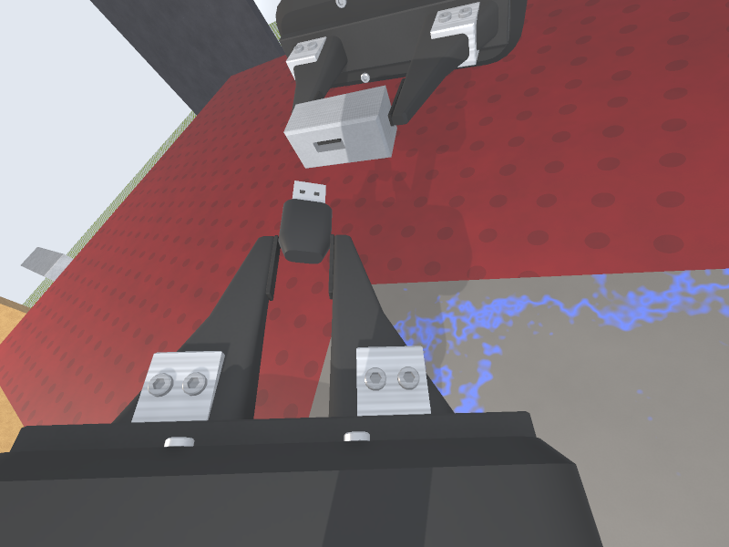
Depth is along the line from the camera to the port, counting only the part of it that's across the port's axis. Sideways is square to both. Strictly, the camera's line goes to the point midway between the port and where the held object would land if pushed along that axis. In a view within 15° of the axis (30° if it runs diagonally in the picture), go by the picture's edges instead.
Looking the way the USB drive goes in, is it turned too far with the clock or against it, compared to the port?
With it
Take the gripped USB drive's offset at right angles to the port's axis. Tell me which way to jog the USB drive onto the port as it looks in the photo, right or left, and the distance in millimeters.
Right, 1.8 millimeters
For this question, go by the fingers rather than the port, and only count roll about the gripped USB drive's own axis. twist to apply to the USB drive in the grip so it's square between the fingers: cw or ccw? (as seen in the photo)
ccw
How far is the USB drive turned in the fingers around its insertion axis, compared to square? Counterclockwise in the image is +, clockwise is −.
-12°
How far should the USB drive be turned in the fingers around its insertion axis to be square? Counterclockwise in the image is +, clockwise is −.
12°
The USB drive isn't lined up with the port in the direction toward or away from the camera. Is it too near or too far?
Too far
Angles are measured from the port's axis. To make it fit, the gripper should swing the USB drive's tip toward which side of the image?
Right
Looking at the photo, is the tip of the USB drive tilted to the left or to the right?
To the left.
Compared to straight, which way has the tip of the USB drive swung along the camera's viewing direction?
Away from the camera
